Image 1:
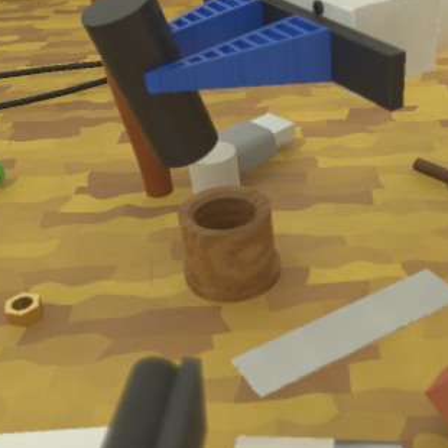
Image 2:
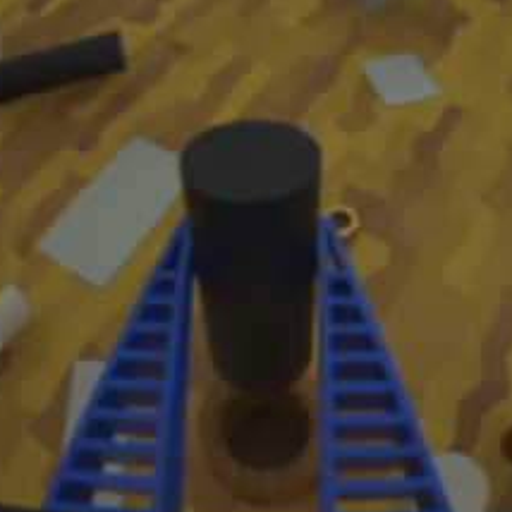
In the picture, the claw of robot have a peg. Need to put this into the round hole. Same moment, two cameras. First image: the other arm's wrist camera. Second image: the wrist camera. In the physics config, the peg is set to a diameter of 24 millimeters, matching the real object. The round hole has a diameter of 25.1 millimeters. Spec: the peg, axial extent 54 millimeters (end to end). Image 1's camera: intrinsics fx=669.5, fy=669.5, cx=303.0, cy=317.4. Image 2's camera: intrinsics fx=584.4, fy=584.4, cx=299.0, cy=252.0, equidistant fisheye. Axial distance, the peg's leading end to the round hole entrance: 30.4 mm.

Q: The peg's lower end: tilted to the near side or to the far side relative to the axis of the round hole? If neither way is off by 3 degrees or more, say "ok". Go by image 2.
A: Near side
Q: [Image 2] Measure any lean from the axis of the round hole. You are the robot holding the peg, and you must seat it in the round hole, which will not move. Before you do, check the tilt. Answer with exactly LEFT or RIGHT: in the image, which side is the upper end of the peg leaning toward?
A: RIGHT
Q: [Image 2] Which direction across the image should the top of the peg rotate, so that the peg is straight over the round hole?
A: Left
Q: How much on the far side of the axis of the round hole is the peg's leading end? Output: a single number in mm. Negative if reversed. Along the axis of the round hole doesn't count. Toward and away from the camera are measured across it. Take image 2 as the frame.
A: 10
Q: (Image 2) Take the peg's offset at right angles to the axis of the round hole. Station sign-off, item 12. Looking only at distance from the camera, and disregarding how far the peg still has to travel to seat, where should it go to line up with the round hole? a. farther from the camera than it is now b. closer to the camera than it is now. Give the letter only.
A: b
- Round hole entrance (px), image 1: (224, 209)
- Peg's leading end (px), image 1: (187, 146)
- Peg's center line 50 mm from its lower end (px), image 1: (122, 15)
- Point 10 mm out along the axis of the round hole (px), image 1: (221, 187)
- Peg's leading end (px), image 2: (260, 349)
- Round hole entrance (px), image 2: (264, 424)
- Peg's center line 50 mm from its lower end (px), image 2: (251, 173)
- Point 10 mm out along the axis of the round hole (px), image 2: (262, 415)
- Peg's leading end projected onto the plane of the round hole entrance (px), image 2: (267, 387)
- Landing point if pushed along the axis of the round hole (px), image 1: (200, 217)
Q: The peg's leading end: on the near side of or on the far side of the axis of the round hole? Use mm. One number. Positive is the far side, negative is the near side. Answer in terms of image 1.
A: -4
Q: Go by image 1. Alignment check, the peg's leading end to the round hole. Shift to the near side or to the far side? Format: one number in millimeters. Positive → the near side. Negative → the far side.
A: -4
